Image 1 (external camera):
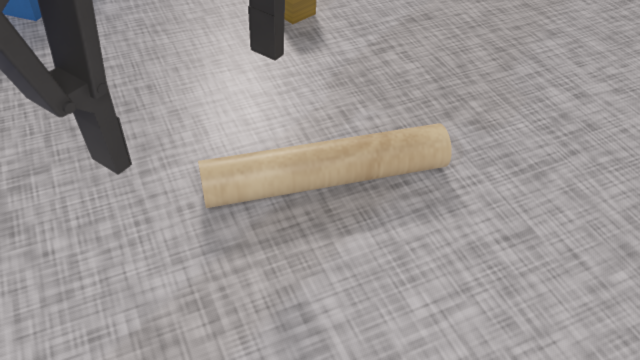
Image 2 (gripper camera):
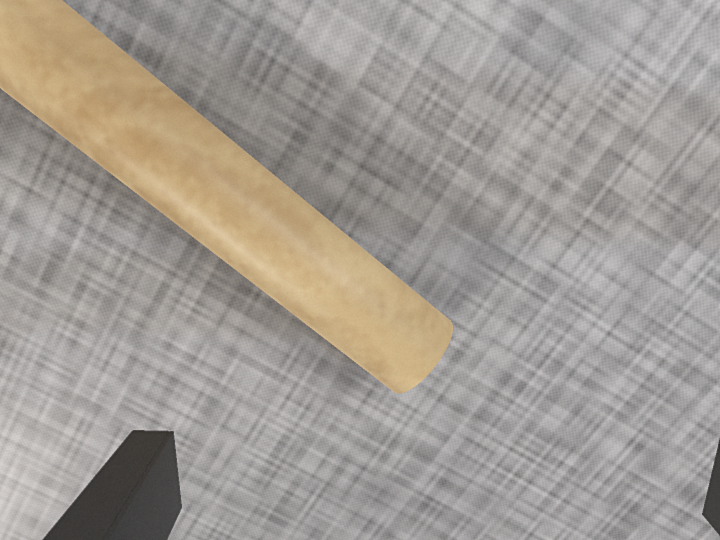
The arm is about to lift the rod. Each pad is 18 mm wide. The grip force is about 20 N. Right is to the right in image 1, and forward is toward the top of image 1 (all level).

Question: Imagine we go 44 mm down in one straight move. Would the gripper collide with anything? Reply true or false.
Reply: false
